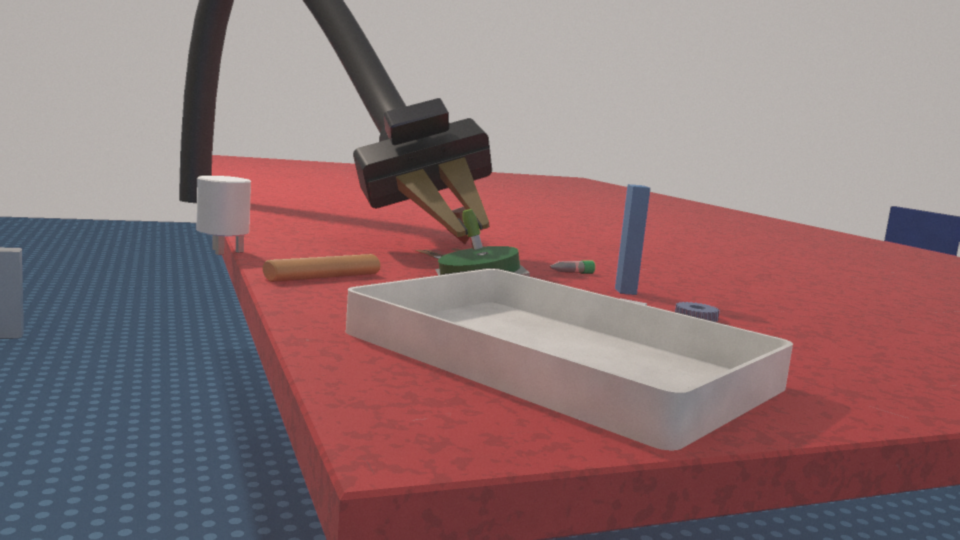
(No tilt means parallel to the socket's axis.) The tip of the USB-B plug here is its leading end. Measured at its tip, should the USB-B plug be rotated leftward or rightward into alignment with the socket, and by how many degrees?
Leftward, 7.5°
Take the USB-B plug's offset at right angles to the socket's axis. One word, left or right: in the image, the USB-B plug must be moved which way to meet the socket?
right
